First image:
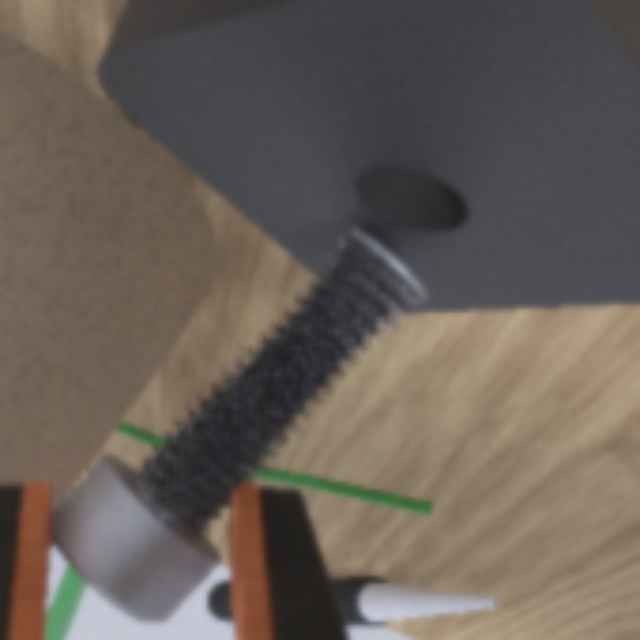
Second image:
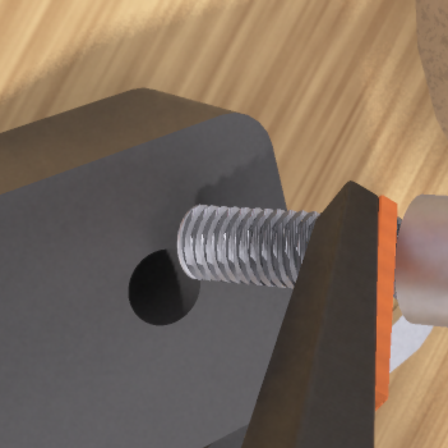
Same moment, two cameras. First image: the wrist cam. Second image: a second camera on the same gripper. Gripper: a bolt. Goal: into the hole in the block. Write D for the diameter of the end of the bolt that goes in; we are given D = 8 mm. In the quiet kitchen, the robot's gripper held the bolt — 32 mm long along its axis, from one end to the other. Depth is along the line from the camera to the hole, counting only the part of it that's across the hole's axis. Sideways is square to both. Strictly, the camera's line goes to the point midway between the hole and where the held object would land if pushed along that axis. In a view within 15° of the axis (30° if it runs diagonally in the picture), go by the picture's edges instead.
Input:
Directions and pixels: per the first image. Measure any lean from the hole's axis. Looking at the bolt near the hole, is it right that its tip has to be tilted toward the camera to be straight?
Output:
No
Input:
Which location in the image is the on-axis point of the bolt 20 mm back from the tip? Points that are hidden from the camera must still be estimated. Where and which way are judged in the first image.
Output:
[206, 460]
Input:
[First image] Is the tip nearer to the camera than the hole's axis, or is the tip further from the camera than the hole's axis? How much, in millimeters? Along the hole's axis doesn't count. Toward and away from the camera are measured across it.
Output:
Further, 5.7 mm
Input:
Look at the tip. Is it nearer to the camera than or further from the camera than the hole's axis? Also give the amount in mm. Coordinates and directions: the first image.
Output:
Further, 5.7 mm
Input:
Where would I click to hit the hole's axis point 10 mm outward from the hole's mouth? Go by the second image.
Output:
[211, 313]
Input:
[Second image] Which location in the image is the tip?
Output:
[196, 242]
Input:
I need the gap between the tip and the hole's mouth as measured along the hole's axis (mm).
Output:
1.9 mm
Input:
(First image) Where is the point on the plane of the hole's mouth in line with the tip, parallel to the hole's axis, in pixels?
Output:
[400, 236]
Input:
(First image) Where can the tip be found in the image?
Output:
[391, 259]
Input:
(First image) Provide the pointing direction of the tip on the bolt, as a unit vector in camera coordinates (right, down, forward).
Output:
[0.66, -0.71, -0.23]
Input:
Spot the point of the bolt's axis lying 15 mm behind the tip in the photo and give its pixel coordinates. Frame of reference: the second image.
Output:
[326, 252]
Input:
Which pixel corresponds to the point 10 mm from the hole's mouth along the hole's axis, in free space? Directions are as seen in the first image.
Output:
[362, 328]
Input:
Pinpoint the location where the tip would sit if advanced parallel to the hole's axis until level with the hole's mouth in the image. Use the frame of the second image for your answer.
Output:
[187, 237]
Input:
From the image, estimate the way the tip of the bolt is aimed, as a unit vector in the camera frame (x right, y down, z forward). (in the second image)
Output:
[-0.93, -0.10, 0.36]
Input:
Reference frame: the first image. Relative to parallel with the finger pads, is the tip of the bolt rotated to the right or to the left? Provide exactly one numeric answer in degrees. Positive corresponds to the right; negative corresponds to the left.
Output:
41
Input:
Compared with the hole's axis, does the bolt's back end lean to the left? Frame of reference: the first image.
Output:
Yes
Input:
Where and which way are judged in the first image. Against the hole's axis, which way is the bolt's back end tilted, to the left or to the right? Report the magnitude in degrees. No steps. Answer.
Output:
Left, 23°
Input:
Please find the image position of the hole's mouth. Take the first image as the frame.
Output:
[411, 199]
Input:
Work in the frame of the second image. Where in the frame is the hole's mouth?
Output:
[165, 287]
